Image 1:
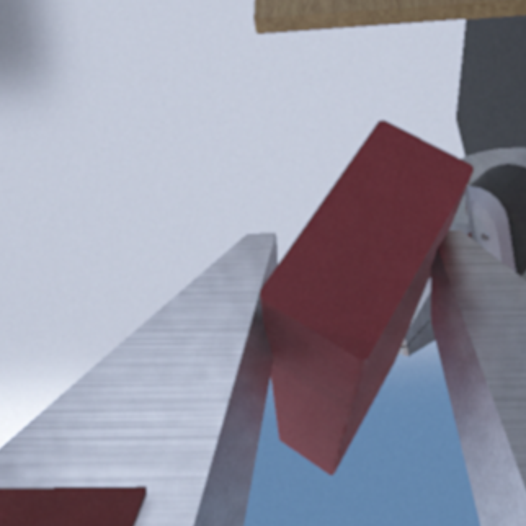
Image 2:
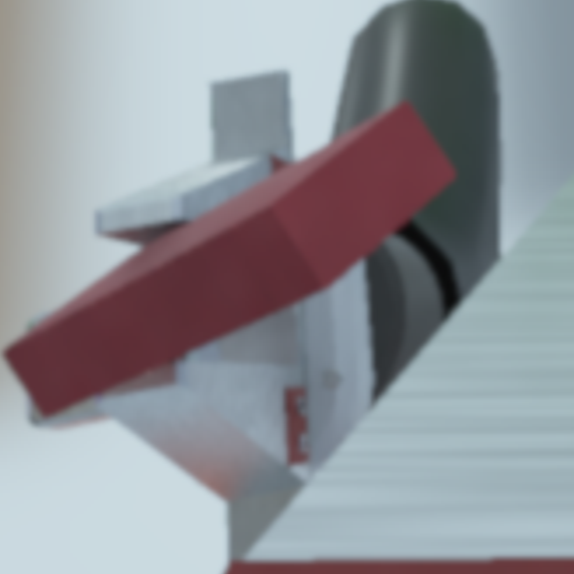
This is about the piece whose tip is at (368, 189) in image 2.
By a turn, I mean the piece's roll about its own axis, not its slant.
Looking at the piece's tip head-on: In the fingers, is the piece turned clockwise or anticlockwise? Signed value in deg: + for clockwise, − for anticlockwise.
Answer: -32
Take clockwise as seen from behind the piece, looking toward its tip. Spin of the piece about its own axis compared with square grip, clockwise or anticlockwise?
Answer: clockwise
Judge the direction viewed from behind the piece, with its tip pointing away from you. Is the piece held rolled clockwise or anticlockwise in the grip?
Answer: clockwise
